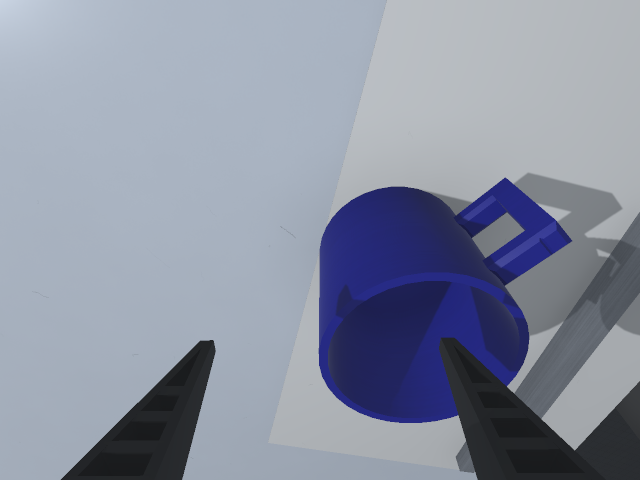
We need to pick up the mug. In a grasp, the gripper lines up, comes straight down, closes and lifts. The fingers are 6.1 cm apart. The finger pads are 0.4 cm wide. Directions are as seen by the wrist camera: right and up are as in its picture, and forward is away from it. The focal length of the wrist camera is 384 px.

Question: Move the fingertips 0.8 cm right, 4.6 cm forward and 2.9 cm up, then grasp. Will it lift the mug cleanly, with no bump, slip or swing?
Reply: No.

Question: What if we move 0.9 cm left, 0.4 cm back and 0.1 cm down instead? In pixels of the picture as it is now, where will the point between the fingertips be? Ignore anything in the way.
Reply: (293, 351)

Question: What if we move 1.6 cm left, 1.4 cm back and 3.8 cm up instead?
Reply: (257, 198)

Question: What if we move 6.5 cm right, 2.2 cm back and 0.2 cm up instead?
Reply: (631, 362)

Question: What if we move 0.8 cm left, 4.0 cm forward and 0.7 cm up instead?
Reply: (303, 296)

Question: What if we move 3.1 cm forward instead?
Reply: (325, 320)

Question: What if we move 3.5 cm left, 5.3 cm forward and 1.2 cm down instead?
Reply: (237, 339)

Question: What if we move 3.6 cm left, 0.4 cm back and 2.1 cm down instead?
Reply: (189, 428)

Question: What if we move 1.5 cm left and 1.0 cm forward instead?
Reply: (276, 334)
